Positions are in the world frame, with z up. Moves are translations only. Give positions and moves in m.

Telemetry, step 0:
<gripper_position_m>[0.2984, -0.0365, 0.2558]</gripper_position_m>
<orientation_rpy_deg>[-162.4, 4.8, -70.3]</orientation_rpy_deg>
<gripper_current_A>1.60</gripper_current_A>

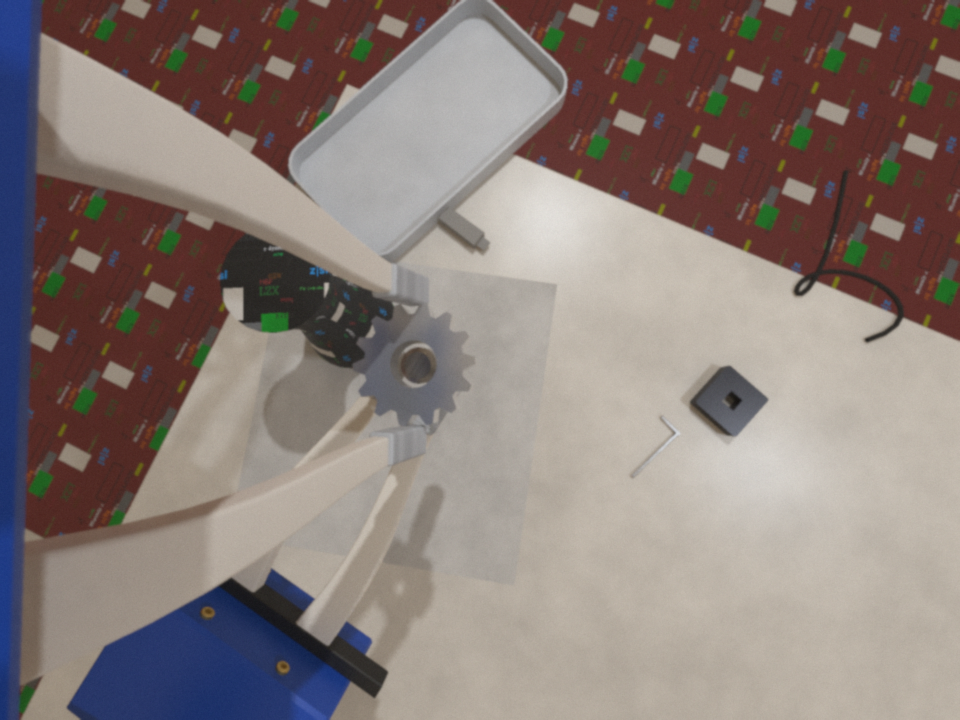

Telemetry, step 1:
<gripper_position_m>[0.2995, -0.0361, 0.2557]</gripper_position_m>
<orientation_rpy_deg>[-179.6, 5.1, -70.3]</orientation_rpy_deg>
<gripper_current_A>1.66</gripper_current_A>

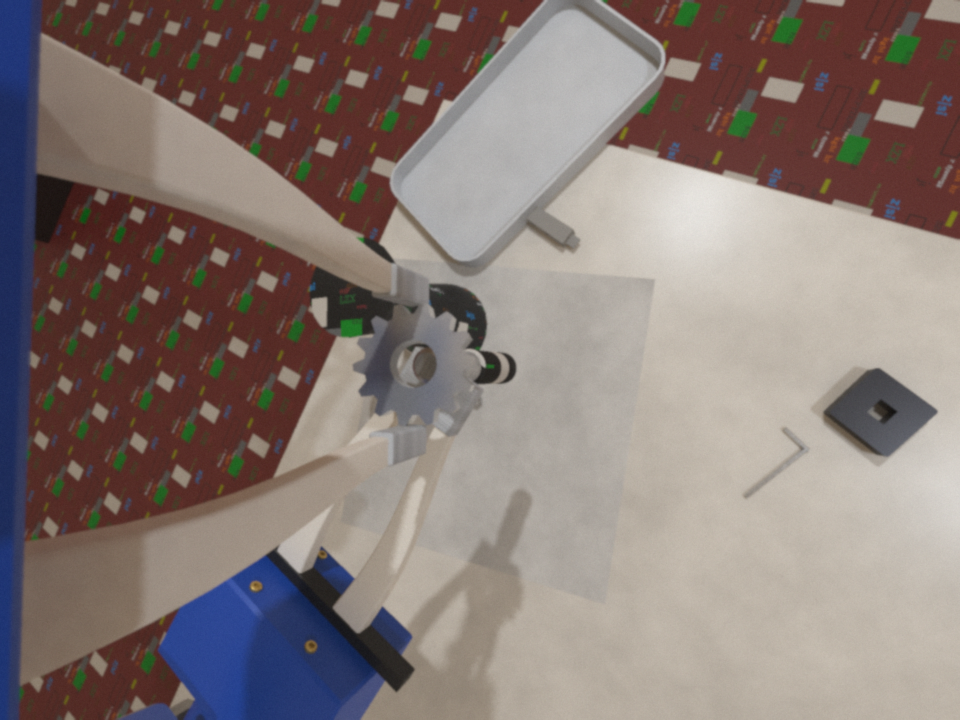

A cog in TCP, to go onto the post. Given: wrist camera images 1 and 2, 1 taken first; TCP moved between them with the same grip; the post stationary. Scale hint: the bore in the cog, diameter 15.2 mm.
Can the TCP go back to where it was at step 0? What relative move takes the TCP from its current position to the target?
[-0.0011, -0.0004, 0.0001]

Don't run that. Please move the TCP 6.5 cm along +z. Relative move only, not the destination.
[0.0000, 0.0000, 0.0650]
